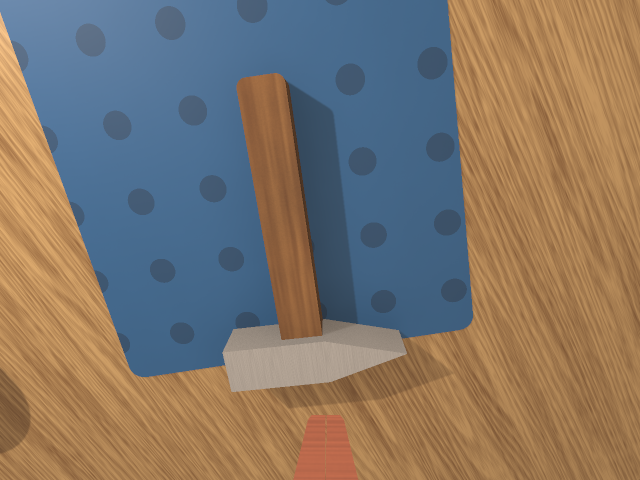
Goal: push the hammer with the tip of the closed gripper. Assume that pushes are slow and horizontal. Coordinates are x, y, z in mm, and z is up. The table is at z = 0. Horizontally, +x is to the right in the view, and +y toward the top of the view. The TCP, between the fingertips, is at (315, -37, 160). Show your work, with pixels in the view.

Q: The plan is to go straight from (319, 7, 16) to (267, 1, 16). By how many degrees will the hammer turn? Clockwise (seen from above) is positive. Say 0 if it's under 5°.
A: Center of mass: (298, 341)
Path: (335, 184) to (249, 193)
Looking along the push, its line passes 104 mm right of the center of mass.
Pushing on the right turns it counterclockwise.
Answer: -20
